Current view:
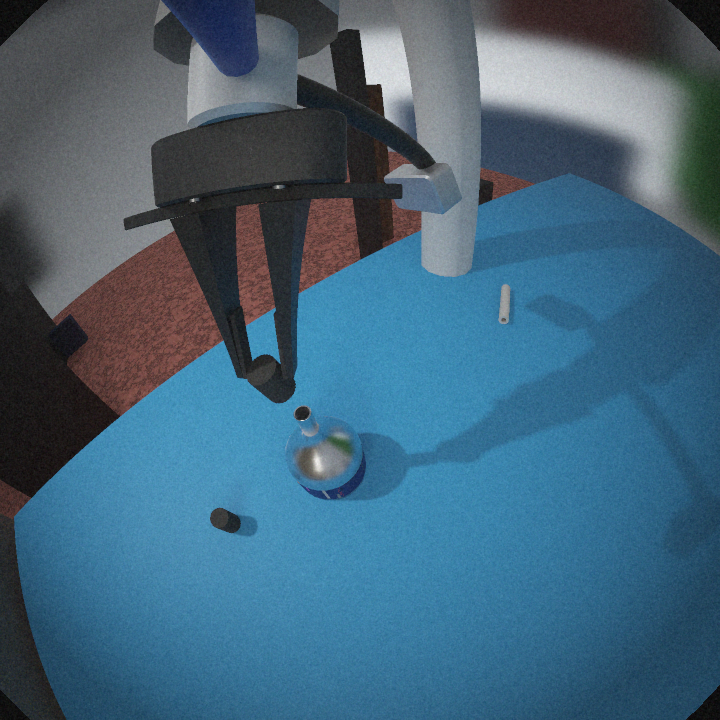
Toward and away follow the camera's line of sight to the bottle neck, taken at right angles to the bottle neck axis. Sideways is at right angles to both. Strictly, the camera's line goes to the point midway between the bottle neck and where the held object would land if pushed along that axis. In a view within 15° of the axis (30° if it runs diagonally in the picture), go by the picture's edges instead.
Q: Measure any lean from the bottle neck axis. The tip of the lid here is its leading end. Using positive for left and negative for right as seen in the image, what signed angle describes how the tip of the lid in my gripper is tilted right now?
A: -12°

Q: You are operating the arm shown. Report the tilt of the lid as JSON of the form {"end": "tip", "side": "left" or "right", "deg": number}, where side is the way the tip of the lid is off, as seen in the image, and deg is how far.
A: {"end": "tip", "side": "right", "deg": 12}

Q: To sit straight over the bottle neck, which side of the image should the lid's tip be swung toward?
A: Left

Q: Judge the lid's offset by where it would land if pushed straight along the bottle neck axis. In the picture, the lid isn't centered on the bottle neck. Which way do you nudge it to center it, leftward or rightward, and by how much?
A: Rightward, 4.0 mm

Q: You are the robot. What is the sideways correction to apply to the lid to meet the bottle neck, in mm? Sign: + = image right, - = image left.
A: +4.0 mm

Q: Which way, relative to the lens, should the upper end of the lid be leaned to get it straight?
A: Away from the lens

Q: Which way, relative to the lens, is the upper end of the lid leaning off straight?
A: Toward the lens

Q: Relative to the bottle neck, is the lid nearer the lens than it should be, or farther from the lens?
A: Farther

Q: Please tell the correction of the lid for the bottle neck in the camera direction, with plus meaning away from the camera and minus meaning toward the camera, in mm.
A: -6.3 mm

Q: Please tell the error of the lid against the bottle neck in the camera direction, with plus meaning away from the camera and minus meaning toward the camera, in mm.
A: +6.3 mm
